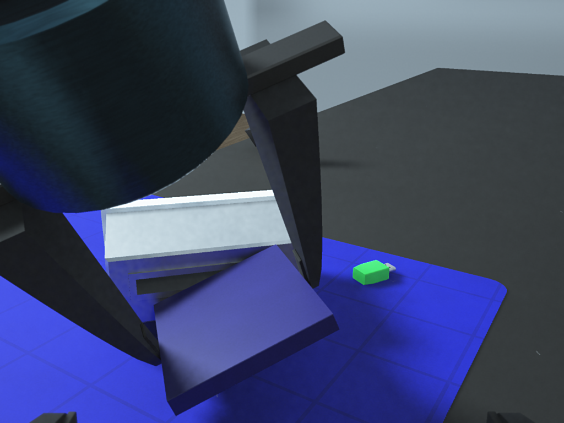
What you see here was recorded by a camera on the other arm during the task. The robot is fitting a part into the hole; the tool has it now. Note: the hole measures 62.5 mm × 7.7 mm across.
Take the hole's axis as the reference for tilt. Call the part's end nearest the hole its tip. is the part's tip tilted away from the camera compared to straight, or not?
yes

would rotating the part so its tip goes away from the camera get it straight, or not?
no

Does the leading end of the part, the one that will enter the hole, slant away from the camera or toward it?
away

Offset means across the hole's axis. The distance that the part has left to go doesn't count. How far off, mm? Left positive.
-5.1 mm

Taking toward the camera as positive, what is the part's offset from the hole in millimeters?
-1.8 mm

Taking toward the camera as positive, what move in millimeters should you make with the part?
1.8 mm

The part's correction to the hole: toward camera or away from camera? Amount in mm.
Toward camera, 1.8 mm.

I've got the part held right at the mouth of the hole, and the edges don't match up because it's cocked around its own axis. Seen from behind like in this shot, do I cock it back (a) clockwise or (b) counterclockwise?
a

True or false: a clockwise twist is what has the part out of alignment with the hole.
False

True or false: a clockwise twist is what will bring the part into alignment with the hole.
True
